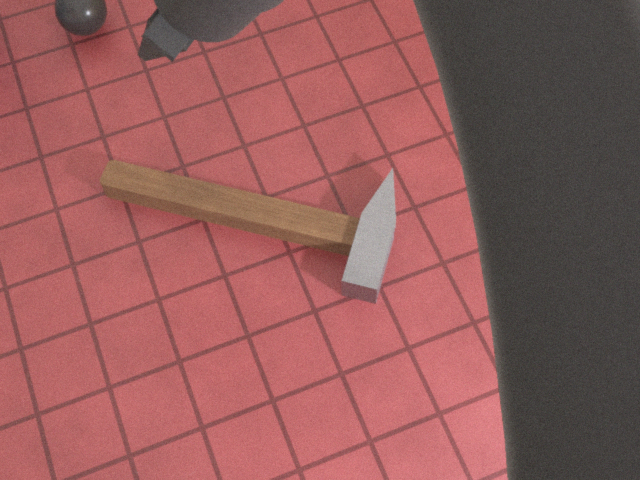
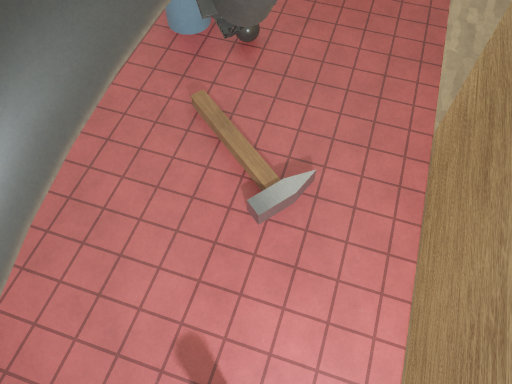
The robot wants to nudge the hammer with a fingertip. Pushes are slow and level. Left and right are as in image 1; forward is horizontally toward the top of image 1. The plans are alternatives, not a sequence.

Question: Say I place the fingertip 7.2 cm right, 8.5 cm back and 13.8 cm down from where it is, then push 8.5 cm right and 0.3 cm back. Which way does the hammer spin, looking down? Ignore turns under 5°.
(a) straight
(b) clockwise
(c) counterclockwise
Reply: b

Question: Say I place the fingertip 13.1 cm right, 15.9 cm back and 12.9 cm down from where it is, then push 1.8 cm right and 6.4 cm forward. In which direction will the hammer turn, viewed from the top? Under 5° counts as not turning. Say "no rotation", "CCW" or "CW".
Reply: no rotation

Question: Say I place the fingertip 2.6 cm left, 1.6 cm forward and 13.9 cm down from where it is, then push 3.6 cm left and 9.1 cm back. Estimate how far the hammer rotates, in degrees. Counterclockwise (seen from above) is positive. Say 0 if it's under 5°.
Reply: 21
